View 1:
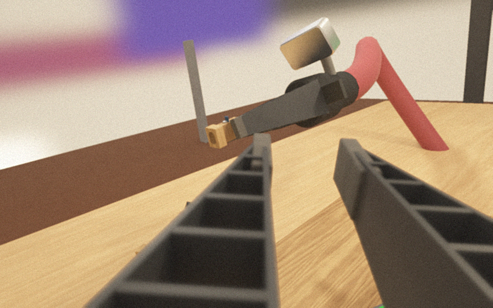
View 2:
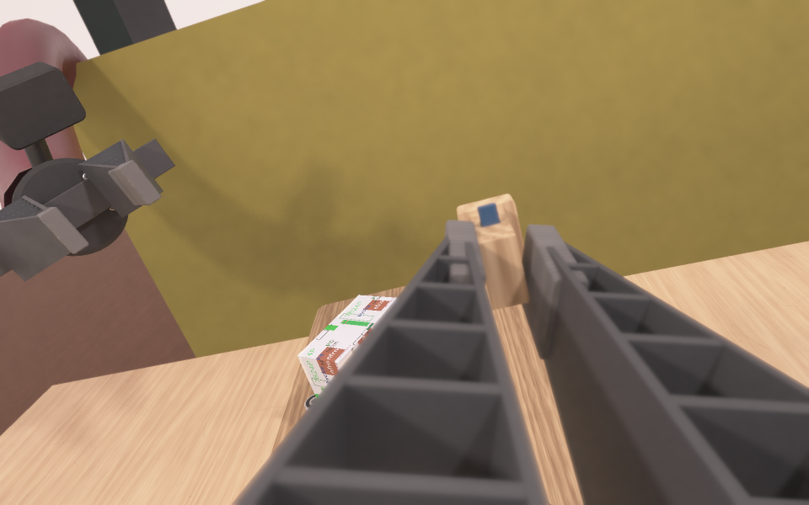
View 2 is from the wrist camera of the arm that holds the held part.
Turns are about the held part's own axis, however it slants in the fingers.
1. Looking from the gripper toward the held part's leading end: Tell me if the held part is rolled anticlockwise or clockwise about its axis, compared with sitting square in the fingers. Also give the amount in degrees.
18° anticlockwise

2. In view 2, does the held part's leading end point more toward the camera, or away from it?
Away

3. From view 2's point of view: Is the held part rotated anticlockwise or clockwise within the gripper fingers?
Anticlockwise

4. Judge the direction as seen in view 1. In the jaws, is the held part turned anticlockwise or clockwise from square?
Clockwise
